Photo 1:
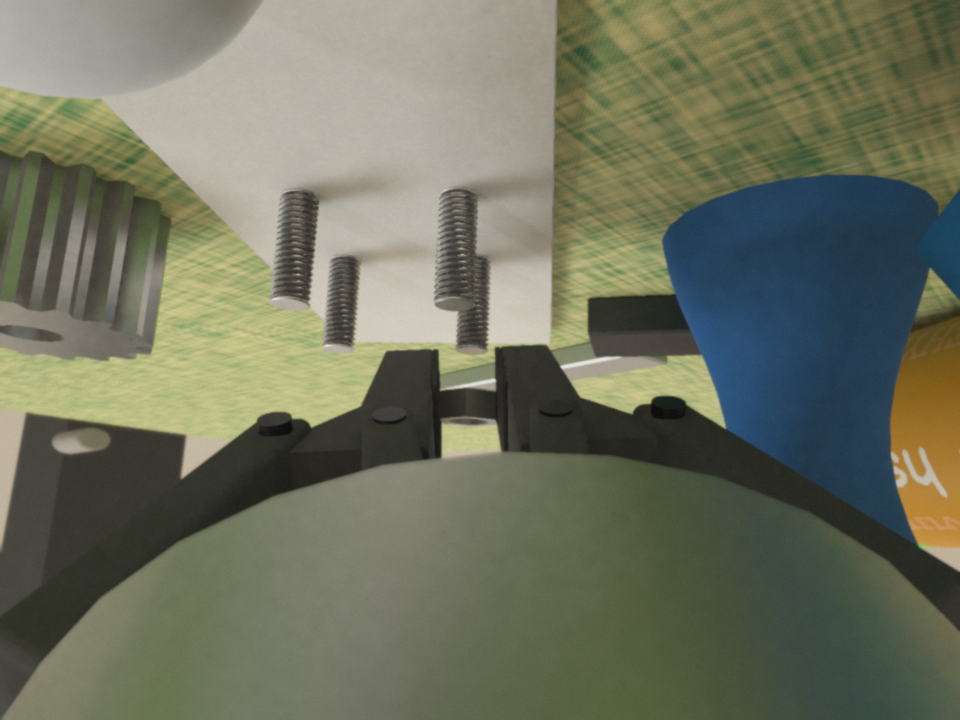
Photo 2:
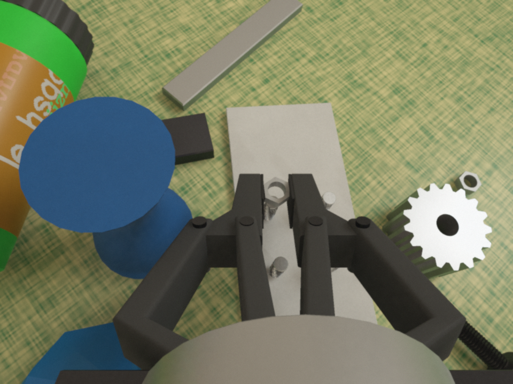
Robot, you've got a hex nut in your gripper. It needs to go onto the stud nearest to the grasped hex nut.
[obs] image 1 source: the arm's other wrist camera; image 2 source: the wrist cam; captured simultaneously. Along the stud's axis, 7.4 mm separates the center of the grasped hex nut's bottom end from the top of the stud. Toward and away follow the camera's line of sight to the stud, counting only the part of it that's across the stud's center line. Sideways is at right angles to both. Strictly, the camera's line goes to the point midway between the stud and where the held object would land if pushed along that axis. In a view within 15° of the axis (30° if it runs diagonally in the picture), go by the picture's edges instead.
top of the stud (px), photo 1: [471, 351]
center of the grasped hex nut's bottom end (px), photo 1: [469, 392]
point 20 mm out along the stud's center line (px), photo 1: [467, 464]
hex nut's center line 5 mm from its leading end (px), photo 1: [468, 421]
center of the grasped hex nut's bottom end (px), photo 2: [275, 194]
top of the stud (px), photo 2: [272, 202]
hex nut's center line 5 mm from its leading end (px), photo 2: [276, 190]
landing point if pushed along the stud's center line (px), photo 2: [272, 201]
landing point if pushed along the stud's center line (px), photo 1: [471, 351]
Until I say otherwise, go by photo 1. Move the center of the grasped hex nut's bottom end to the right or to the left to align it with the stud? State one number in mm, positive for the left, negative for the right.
0
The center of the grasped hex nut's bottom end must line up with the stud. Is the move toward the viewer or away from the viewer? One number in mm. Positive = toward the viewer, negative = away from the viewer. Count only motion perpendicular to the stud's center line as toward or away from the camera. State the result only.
0
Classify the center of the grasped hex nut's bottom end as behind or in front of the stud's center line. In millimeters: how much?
0 mm
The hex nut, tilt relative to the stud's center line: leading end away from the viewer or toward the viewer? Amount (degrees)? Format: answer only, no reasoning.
toward, 0.1°
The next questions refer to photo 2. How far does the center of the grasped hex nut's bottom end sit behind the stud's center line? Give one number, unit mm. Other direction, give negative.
0
